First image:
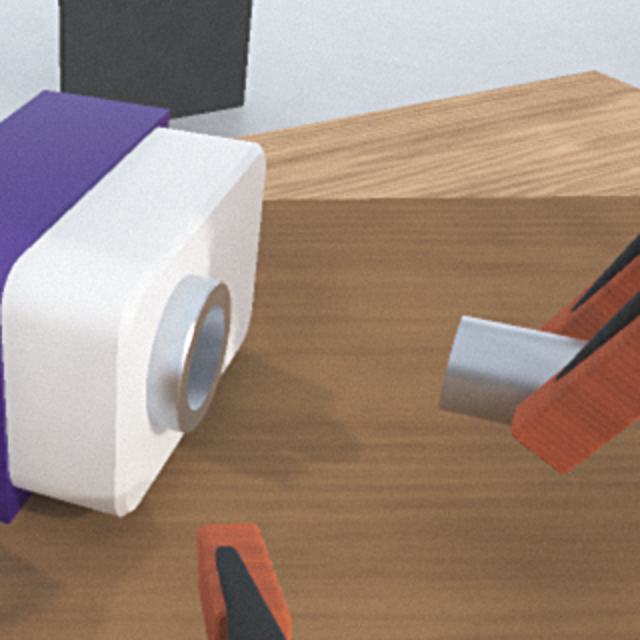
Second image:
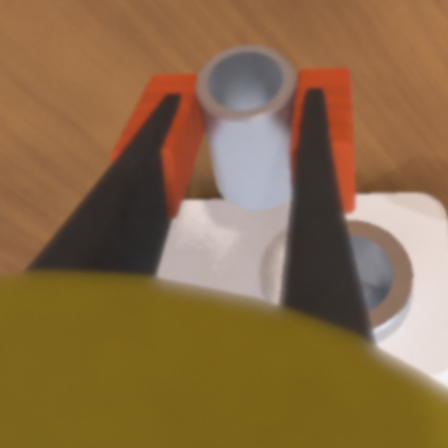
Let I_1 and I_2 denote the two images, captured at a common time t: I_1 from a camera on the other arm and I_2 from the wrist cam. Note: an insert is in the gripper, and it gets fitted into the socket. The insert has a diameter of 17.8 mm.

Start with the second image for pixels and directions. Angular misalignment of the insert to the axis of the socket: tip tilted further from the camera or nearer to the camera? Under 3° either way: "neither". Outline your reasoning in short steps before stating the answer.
If it were straight, the insert would be seen about 35° from end-on
It's seen about 35° from end-on
Its back end leans 35 - 35 = 0°
Final answer: neither
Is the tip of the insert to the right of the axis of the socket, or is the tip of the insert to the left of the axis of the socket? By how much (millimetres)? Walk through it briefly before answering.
Tip at (259,171), socket at (348,274)
Gap along the axis ≈ 42.3 mm
Pushed straight in, it lands at (277,278)
Its miss has a component of 71.4 px to the left
Scale that way ≈ 4.39 px/mm
Offset = 71.4 / 4.39 = 16.3 mm
Final answer: Left, 16.3 mm
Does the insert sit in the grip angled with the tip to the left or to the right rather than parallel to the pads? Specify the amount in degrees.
0°
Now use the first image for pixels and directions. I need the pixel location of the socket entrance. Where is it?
(206,358)
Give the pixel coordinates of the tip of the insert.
(451,362)
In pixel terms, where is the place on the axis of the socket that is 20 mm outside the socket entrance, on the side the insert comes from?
(310,382)
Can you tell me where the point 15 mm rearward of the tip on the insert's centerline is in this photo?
(535,381)
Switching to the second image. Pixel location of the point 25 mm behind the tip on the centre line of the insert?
(246,91)
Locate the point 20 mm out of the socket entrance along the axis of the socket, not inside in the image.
(345,227)
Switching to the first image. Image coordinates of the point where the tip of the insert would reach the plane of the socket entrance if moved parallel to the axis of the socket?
(233,315)
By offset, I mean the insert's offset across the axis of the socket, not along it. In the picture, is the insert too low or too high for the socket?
It's too high in the picture.
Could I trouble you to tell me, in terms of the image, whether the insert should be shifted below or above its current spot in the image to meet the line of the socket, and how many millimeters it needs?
Below, 9.2 mm
